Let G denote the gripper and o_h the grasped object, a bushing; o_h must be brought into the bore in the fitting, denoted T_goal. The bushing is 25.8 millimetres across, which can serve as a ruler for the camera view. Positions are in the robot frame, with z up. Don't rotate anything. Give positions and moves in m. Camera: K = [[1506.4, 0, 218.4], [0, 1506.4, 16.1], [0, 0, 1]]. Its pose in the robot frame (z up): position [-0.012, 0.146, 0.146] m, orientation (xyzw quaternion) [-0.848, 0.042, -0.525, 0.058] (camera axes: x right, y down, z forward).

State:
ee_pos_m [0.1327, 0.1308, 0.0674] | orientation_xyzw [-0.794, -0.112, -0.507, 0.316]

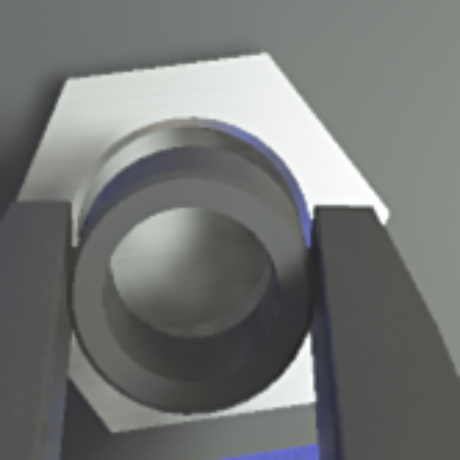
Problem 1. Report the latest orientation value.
[-0.794, -0.112, -0.507, 0.316]

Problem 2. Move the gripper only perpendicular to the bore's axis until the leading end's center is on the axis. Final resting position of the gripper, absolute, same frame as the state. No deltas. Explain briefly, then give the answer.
Now at [0.1327, 0.1308, 0.0674]
Move by [0.0004, 0.0011, 0.0006]
x: 0.1327 + 0.0004 = 0.1331
y: 0.1308 + 0.0011 = 0.1319
z: 0.0674 + 0.0006 = 0.0680
=> [0.1331, 0.1319, 0.0680]
